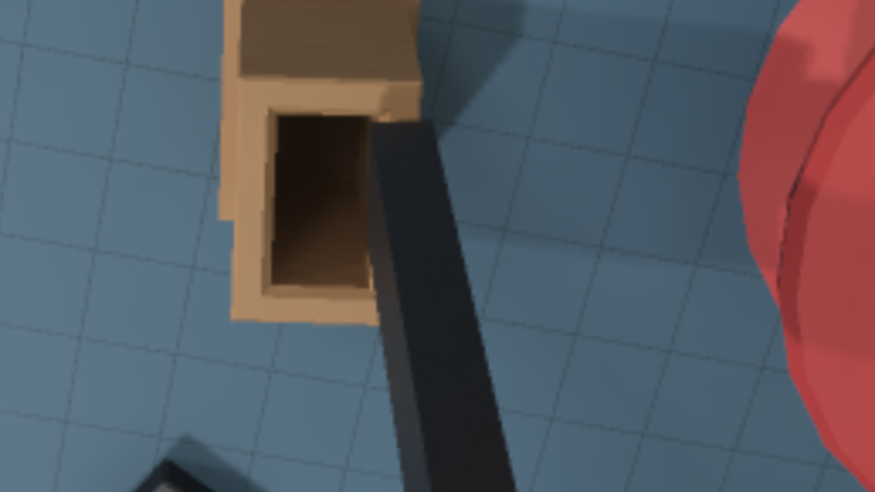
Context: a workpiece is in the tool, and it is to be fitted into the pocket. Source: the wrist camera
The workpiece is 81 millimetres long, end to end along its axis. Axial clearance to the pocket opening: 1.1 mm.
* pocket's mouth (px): (324, 206)
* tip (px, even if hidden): (399, 184)
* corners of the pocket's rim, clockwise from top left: (277, 116), (380, 119), (369, 292), (270, 288)
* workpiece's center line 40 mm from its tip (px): (443, 424)
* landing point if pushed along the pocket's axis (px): (398, 180)
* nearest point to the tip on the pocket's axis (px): (324, 210)
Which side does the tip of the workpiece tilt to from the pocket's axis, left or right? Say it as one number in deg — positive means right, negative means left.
-1
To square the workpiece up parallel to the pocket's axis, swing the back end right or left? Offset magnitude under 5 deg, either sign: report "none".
none
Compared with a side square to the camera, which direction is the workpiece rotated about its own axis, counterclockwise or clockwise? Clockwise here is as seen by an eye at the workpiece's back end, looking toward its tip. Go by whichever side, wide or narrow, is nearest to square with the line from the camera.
clockwise
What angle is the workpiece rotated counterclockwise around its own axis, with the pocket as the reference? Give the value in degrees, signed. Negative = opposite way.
3
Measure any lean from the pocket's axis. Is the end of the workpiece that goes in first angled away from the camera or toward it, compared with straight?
toward
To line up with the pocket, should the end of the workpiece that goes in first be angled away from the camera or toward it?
away
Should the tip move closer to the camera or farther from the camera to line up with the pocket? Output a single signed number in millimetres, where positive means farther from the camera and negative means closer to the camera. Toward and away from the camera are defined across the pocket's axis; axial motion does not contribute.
2
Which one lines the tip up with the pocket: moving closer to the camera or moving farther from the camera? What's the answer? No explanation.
farther
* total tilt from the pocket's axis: 8 deg
